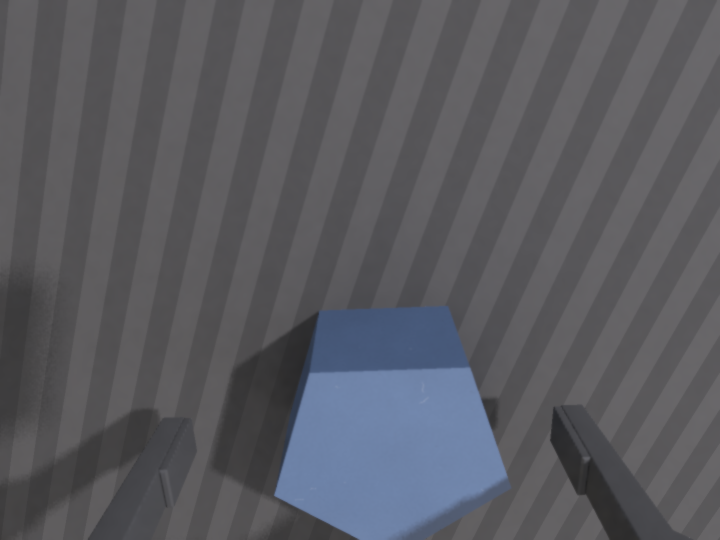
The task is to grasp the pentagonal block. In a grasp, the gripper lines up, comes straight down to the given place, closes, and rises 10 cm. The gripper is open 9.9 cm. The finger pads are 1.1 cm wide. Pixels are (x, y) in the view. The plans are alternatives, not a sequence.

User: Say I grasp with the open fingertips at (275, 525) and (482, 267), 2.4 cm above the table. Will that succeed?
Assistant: Yes.

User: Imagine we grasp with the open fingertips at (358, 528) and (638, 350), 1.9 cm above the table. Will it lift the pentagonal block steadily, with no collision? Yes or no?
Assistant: No

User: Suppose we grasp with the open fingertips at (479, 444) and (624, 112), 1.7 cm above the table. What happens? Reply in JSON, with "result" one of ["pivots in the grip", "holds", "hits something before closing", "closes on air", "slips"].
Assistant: {"result": "hits something before closing"}

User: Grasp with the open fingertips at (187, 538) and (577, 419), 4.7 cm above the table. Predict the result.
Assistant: The fingers miss it, and close on air.
